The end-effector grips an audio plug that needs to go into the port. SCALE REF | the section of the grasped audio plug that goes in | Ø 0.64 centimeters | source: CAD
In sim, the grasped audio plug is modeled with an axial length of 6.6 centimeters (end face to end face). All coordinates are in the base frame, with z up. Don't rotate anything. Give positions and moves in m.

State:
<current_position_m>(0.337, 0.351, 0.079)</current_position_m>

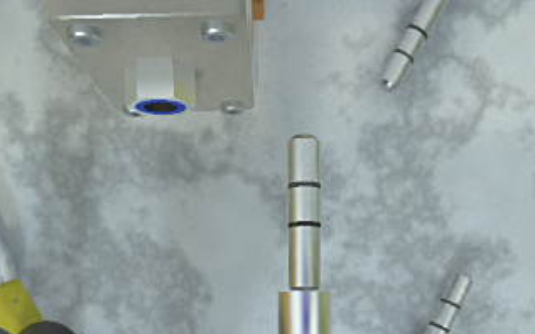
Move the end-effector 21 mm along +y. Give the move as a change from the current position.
(0.000, 0.021, 0.000)
